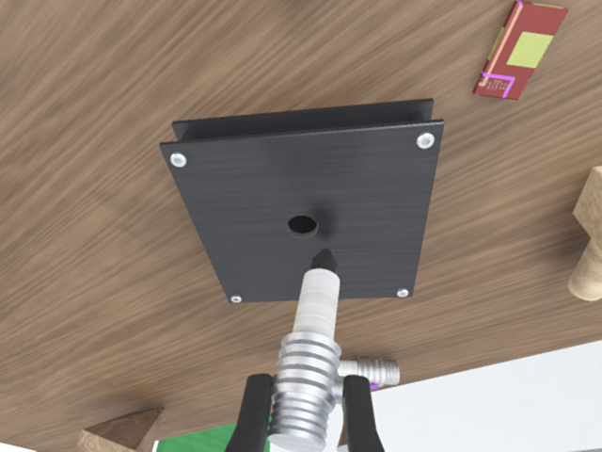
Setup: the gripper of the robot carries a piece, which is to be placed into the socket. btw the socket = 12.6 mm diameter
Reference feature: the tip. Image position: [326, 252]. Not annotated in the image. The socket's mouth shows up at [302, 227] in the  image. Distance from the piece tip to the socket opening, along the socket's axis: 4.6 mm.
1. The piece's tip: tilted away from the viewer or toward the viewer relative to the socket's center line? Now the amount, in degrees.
Away, 1°
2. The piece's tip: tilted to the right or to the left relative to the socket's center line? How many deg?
Right, 8°
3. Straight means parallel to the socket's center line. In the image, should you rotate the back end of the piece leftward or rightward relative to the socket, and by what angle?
Rightward, 8°
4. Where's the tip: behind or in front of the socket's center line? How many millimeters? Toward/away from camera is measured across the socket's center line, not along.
Behind, 10.2 mm
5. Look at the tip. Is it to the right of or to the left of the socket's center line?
Right
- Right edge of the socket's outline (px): [317, 227]
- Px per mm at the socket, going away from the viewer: 1.7
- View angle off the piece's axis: 48°
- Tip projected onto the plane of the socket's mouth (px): [326, 244]
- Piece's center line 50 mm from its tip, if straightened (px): [328, 369]
